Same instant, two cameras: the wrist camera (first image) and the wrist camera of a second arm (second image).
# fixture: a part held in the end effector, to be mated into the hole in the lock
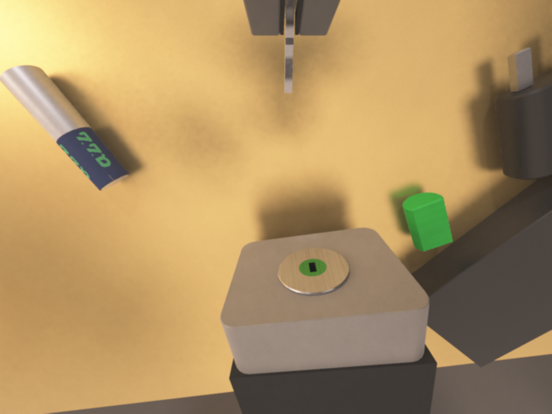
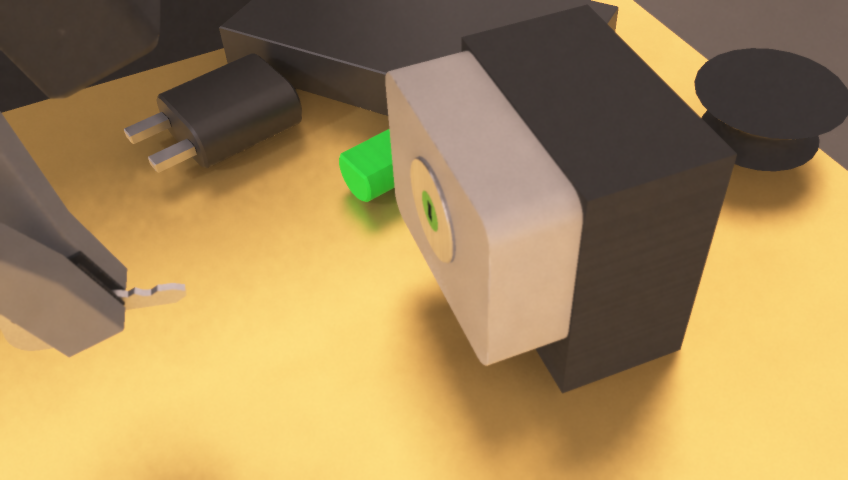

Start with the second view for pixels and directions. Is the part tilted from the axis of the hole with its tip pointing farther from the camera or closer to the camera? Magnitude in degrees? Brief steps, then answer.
If it were straight, the part would be seen about 93° from end-on
It's seen about 97° from end-on
Its back end leans 97 - 93 = 4° farther from the camera, so its tip points closer to the camera
Final answer: closer, 4°
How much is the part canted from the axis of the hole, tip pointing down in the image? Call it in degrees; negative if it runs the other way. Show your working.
Tip at (185, 289)
10 mm back along its center line: (146, 295)
If it were straight, that would be at (147, 301)
The difference has a component of 6.0 px up in the image
At about 3.83 px/mm, that's 6.0 / 3.83 = 1.6 mm
Its back end leans asin(1.6 / 10) = 9° that way, so its tip points down in the image
Final answer: 9
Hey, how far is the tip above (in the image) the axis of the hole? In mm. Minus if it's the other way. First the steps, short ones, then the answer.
Tip at (185, 289), hole at (429, 211)
Gap along the axis ≈ 69.6 mm
Pushed straight in, it lands at (430, 214)
Its miss has a component of 3.7 px down in the image
Scale that way ≈ 3.55 px/mm
Offset = 3.7 / 3.55 = 1.0 mm
Final answer: -1.0
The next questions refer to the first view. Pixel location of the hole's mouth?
(312, 267)
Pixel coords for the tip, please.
(288, 92)
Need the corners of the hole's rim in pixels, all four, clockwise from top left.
(308, 262), (314, 262), (316, 271), (310, 272)
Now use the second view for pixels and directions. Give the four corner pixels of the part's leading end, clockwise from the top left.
(185, 284), (186, 289), (186, 295), (185, 290)
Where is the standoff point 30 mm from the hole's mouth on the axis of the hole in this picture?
(328, 242)
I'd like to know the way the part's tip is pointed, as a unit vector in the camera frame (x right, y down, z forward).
[0.98, -0.14, 0.15]
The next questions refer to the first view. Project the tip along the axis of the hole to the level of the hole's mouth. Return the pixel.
(311, 265)
